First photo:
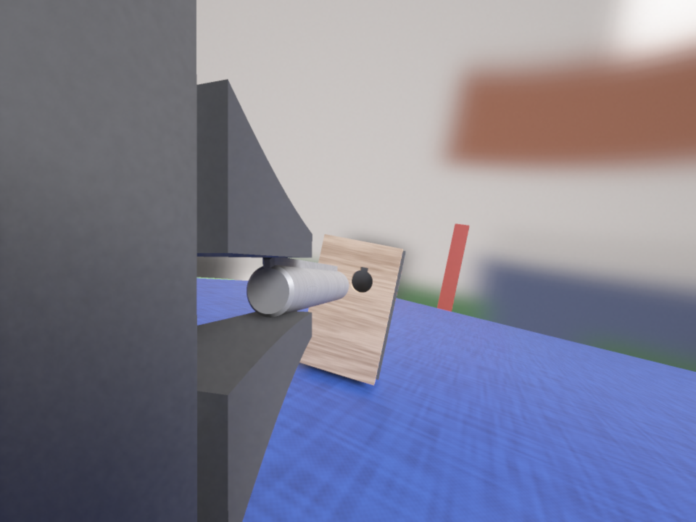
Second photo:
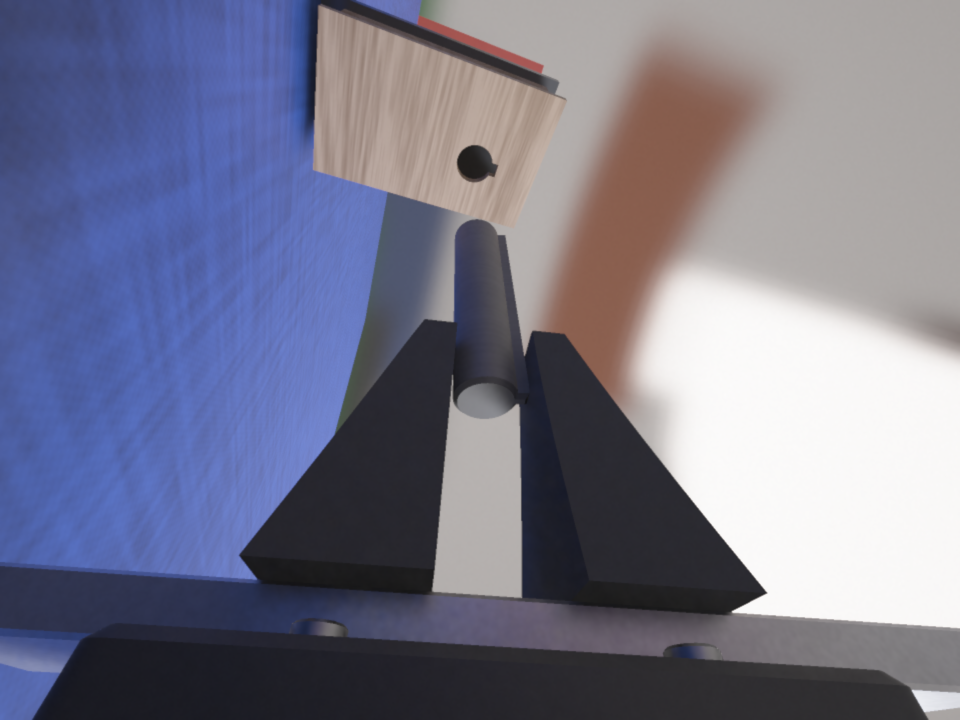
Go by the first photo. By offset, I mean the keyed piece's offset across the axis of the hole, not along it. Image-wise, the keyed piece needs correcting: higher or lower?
Higher
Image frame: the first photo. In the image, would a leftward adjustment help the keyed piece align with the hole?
No
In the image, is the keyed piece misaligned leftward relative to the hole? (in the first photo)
Yes
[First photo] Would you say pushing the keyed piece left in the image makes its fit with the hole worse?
Yes
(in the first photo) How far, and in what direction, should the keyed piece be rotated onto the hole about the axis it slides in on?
16 degrees clockwise
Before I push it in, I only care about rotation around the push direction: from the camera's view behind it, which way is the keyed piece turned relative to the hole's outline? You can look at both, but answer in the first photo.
Counterclockwise
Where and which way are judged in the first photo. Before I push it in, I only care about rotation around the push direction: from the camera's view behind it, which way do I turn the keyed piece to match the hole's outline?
Clockwise
